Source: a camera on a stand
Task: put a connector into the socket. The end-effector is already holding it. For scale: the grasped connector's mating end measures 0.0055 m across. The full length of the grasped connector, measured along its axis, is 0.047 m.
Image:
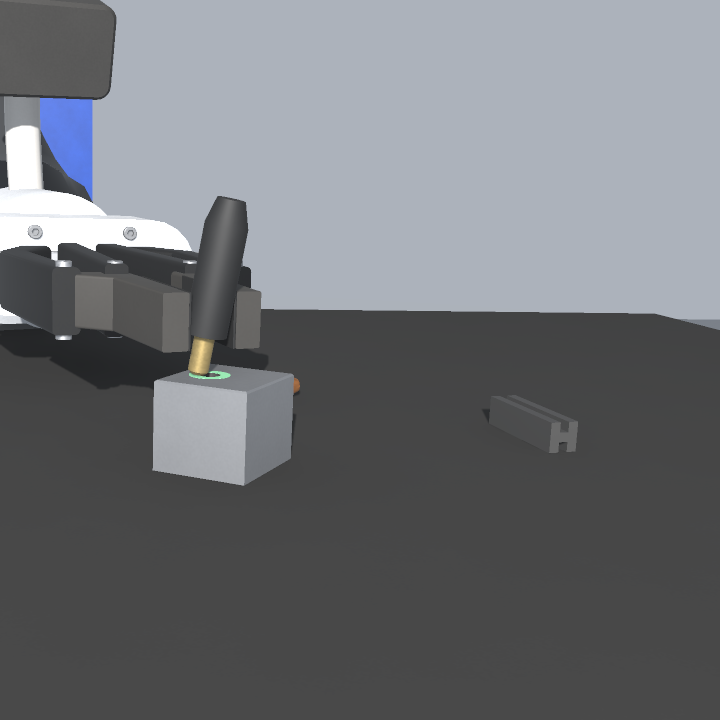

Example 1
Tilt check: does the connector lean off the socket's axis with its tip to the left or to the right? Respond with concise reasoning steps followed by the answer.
Tip at (197, 373)
30 mm back along its center line: (218, 264)
If it were straight, that would be at (200, 261)
The difference has a component of 19.0 px to the right
At about 3.86 px/mm, that's 19.0 / 3.86 = 4.9 mm
Its upper end leans asin(4.9 / 30) = 9° that way, so its tip points to the left
Answer: Left
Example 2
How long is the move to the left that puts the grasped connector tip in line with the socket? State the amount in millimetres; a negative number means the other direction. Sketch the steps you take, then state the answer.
Tip at (197, 373), socket at (209, 374)
Gap along the axis ≈ 0.5 mm
Pushed straight in, it lands at (197, 375)
Its miss has a component of 12.3 px to the left
Scale that way ≈ 3.77 px/mm
Offset = 12.3 / 3.77 = 3.3 mm
Answer: -3.3
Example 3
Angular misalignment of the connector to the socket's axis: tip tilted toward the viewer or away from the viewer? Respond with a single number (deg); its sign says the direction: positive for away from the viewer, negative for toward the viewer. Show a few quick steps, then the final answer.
If it were straight, the connector would be seen about 79° from end-on
It's seen about 76° from end-on
Its upper end leans 79 - 76 = 3° toward the viewer, so its tip points away from the viewer
Answer: 3
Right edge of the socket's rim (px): (220, 375)
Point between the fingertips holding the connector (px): (212, 321)
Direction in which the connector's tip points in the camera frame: [-0.22, 0.95, 0.20]
